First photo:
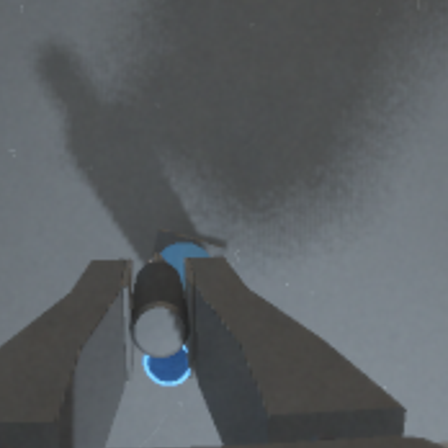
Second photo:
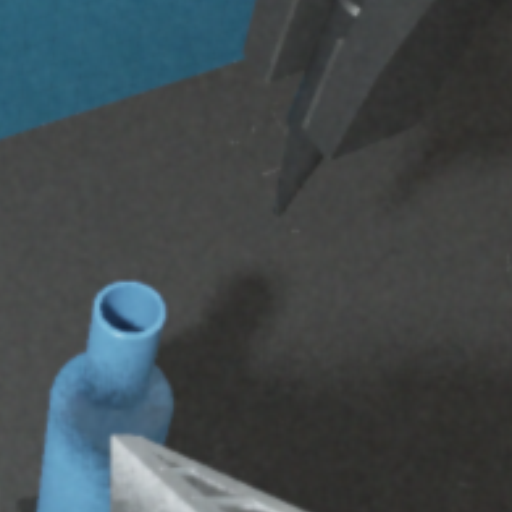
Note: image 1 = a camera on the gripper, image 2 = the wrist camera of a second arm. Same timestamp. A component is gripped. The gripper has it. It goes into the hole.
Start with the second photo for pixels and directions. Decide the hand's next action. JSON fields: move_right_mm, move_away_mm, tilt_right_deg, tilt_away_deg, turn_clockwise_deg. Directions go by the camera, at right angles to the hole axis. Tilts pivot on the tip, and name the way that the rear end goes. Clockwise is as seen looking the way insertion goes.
{"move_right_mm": -27.5, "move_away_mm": -28.3, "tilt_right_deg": -3, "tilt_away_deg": 4, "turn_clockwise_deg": 0}
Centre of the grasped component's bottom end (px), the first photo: [157, 256]
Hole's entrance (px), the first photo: [168, 362]
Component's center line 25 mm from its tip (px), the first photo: [158, 277]
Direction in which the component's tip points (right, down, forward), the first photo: [-0.07, -0.29, 0.95]
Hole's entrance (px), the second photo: [130, 308]
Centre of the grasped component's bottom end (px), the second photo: [277, 212]
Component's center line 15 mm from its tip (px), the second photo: [294, 173]
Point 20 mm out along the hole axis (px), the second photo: [140, 256]
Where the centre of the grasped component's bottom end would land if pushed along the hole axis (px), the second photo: [265, 248]
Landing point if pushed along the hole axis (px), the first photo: [160, 247]
